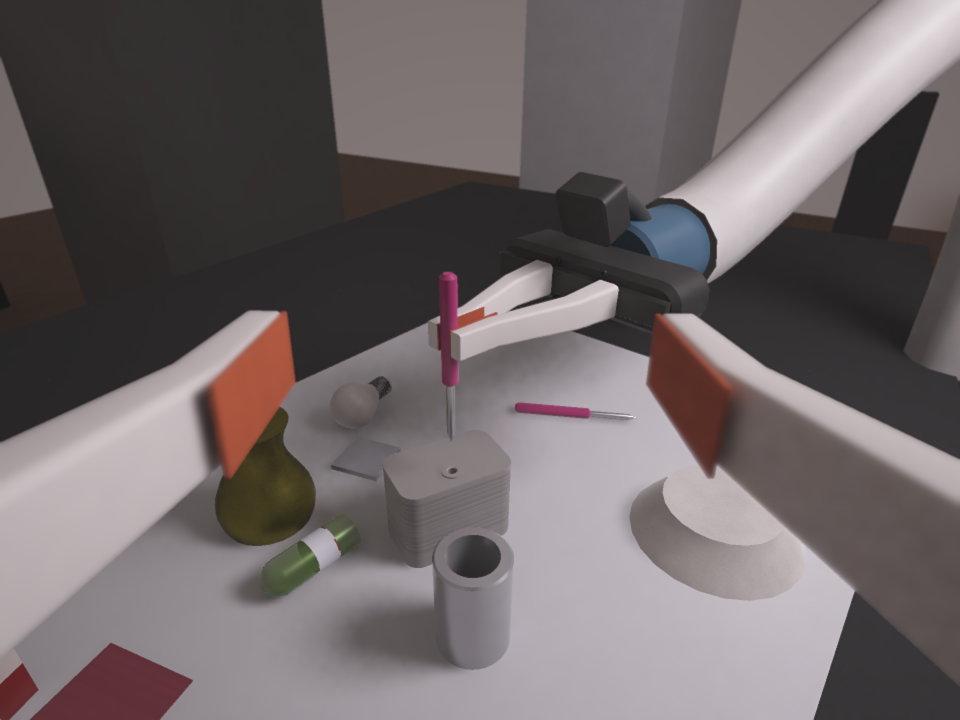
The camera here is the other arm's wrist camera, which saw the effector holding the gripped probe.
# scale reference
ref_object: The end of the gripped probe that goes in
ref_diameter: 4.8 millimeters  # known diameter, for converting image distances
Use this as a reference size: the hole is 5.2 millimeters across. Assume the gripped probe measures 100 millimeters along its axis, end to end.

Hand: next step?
It's lined up and straight, so push it straight in.
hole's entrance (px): (452, 470)
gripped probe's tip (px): (451, 441)
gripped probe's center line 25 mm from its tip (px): (450, 404)
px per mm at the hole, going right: 1.7
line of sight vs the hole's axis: 51°
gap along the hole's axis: 20 mm
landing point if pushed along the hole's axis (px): (451, 470)
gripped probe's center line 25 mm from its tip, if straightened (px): (450, 404)
